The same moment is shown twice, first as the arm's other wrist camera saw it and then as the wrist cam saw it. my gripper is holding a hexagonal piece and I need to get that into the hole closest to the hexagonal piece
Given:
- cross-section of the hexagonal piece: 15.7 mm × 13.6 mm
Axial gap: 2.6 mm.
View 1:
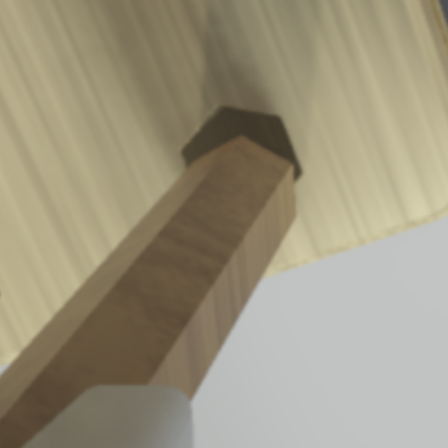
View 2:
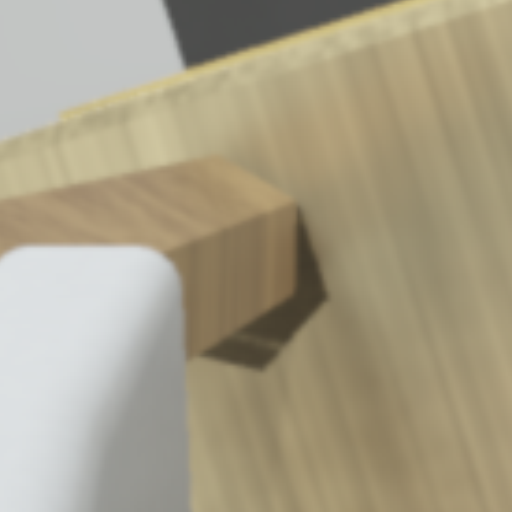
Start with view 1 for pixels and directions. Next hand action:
Tilt the hexagonal piece's back end 6° right and 7° up in the image, pivoting on its tip. Turn it 18° counterclockwise, as seen from its back end. Move the hexagonal piece 0.1 cm left and 0.3 cm up in the image. Then slide it straight in.
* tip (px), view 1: (245, 189)
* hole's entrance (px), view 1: (241, 162)
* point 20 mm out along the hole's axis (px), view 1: (212, 201)
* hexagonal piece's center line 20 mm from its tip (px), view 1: (199, 252)
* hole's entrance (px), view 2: (234, 277)
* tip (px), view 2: (214, 246)
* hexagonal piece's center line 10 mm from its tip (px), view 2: (183, 259)
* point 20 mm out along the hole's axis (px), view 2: (140, 341)
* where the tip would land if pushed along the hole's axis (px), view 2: (225, 240)
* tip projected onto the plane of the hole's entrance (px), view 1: (248, 184)
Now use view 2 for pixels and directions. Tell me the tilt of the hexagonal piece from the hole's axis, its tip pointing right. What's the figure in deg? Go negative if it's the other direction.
-6
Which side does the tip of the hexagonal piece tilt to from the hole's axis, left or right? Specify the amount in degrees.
left, 6°
